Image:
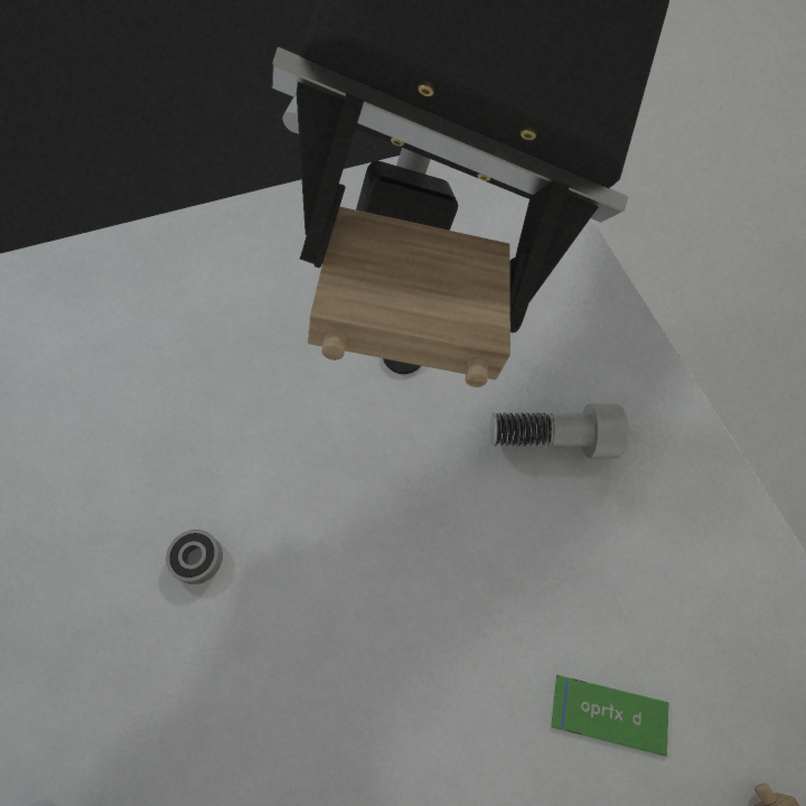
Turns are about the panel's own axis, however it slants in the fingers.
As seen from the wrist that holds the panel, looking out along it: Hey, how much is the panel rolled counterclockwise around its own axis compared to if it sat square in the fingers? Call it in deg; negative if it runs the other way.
-10
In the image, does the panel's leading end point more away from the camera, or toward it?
toward
